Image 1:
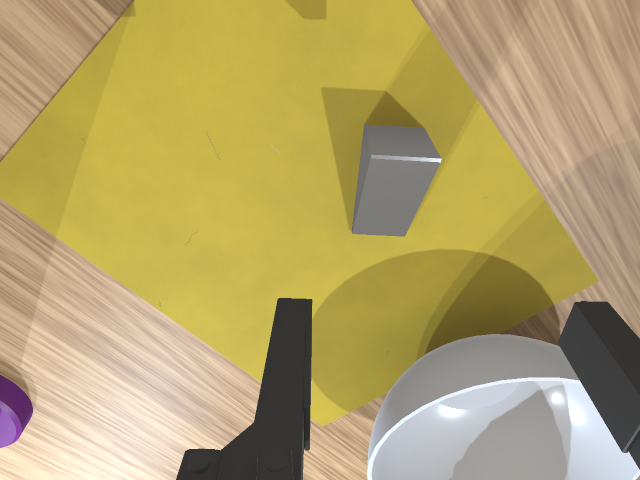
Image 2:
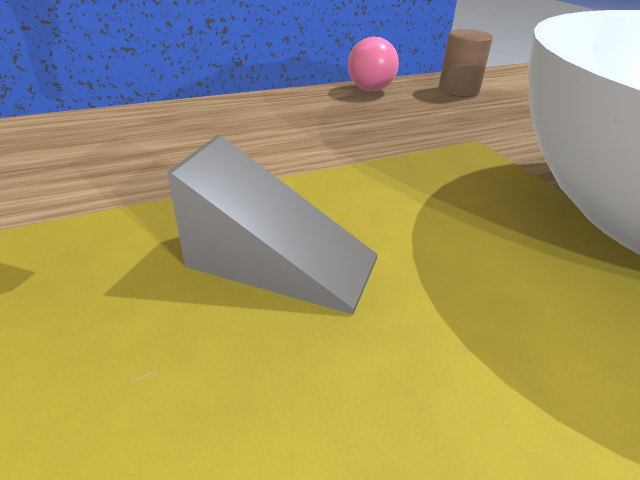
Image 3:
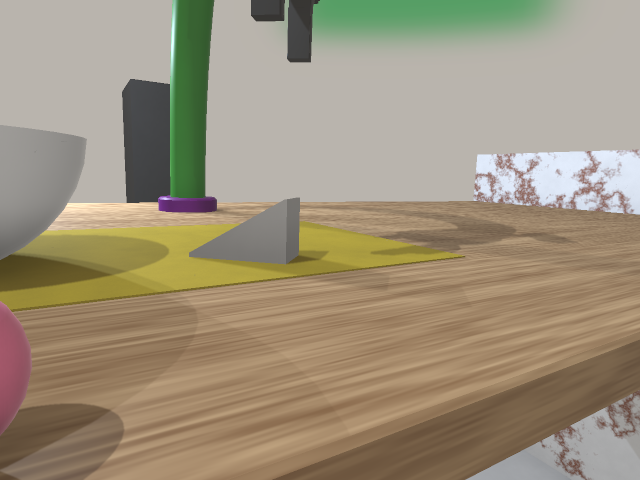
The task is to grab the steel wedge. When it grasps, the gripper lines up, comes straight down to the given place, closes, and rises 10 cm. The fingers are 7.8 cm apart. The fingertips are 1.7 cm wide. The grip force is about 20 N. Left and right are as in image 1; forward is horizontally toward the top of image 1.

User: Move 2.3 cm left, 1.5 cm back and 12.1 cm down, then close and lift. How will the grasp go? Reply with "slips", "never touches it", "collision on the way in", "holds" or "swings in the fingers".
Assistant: collision on the way in

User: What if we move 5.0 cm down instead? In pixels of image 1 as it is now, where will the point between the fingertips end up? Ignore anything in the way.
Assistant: [411, 233]

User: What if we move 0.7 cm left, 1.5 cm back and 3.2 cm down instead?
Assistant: [396, 291]
